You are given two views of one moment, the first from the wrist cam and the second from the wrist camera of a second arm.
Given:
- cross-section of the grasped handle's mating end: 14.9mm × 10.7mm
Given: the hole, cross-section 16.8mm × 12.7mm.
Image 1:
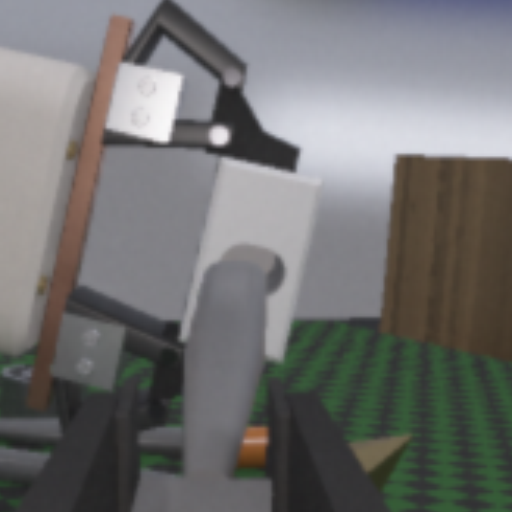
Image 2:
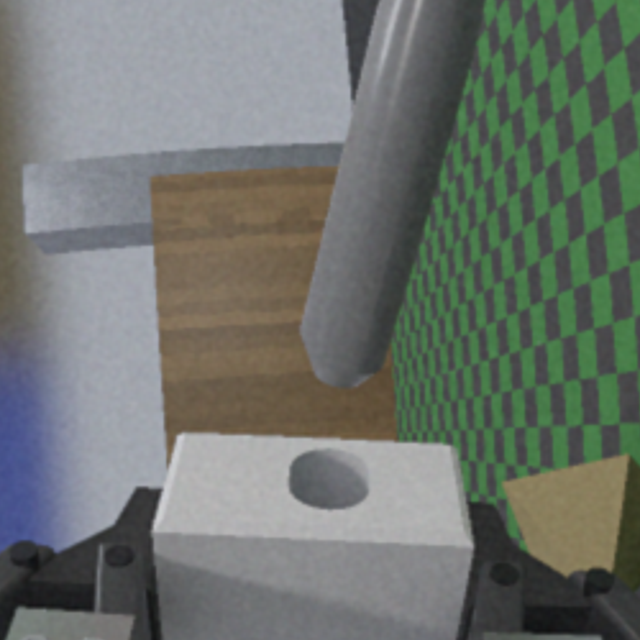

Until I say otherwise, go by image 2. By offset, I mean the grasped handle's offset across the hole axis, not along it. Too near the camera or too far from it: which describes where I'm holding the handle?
Too near the camera.
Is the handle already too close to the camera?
Yes
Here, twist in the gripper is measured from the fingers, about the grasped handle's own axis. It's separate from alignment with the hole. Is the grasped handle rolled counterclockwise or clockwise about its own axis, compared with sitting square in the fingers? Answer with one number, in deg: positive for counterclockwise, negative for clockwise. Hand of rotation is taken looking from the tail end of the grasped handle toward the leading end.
2
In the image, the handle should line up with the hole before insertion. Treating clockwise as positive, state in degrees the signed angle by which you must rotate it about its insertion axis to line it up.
+14°
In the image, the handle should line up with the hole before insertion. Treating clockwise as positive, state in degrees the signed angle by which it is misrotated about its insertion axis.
-14°
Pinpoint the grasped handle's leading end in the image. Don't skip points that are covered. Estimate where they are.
(335, 370)
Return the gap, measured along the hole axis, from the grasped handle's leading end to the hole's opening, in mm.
22 mm
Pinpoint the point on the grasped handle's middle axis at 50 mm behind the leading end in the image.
(429, 16)
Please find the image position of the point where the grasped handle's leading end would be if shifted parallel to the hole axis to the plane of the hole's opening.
(328, 496)
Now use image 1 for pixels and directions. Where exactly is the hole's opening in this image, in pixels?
(251, 270)
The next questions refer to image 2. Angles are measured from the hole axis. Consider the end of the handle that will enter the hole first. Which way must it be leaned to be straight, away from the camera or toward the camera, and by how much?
Toward the camera, 2°
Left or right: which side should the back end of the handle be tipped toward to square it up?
Left
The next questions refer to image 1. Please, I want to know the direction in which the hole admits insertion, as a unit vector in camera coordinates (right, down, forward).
[0.00, 0.00, 1.00]
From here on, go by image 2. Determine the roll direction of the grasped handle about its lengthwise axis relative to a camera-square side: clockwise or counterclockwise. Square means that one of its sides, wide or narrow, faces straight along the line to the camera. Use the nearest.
Counterclockwise
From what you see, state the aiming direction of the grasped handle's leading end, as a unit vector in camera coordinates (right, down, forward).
[-0.18, 0.75, 0.64]
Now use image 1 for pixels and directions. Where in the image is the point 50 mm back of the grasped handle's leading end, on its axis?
(223, 361)
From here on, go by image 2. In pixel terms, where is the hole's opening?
(329, 477)
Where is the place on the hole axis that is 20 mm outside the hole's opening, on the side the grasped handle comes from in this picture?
(335, 363)
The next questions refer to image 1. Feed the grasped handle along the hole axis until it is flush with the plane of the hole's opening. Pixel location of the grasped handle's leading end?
(232, 266)
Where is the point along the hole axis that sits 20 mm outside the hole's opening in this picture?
(255, 281)
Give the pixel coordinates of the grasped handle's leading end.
(235, 278)
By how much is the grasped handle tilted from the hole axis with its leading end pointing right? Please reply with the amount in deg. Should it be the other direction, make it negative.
4
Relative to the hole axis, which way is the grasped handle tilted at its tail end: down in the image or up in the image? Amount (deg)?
Down, 10°
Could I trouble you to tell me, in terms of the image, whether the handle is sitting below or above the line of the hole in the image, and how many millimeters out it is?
Above, 1 mm
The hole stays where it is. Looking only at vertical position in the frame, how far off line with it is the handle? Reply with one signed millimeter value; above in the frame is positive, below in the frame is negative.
+1 mm
